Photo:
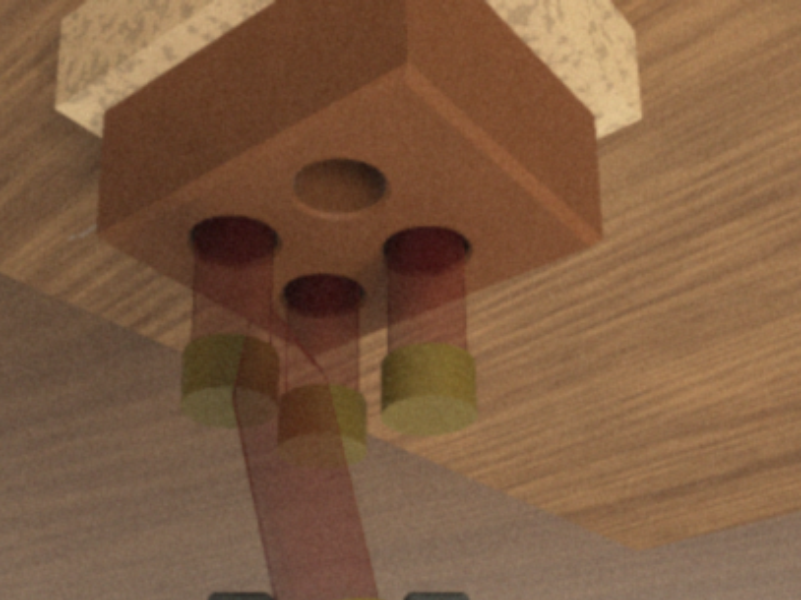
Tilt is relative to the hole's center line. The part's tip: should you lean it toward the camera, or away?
toward
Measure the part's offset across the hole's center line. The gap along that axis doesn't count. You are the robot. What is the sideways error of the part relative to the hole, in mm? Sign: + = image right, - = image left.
-8.8 mm
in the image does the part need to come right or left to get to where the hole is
right
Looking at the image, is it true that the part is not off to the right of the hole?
Yes
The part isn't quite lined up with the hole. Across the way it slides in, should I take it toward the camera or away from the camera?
away
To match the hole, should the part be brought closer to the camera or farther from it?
Farther
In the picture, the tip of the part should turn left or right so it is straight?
right
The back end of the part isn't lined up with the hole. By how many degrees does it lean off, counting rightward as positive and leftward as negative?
+12.2°
